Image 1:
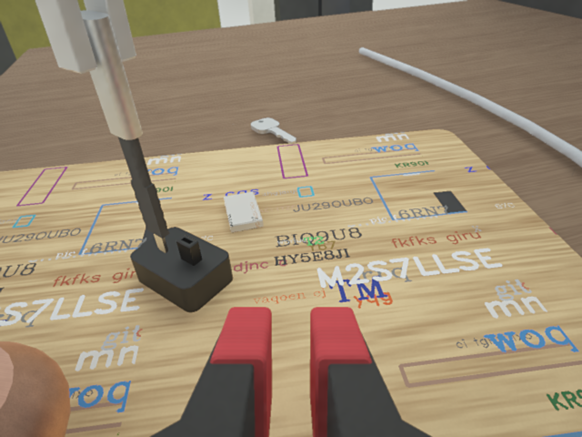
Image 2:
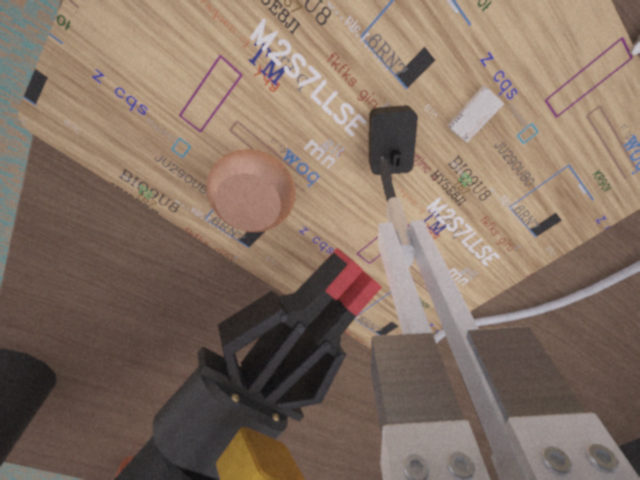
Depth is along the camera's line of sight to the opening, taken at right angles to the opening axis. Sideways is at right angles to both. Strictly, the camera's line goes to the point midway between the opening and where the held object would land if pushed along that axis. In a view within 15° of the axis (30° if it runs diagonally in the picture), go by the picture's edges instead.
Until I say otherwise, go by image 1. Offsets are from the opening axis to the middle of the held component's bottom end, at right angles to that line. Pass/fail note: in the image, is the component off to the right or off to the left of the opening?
Off to the left
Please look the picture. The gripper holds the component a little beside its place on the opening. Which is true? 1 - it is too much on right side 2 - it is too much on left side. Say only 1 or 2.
2
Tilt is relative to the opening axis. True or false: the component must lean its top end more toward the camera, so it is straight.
False
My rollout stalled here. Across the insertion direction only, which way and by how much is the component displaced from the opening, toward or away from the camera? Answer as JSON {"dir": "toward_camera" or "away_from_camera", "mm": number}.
{"dir": "toward_camera", "mm": 2.9}
